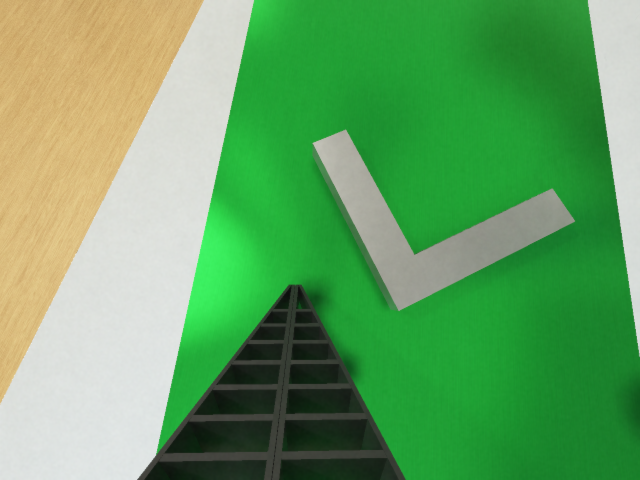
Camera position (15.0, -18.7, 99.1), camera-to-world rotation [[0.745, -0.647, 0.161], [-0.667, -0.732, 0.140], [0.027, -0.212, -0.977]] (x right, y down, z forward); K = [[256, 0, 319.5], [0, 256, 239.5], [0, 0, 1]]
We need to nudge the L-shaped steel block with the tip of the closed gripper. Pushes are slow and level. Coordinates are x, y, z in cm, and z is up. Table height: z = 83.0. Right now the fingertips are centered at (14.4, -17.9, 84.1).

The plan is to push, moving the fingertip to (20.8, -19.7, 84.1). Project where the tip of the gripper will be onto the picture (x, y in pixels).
(396, 242)

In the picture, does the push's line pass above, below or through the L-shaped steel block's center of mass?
Through it

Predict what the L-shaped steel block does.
It slides along with almost no turn.

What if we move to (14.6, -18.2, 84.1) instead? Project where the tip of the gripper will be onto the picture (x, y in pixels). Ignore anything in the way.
(301, 293)
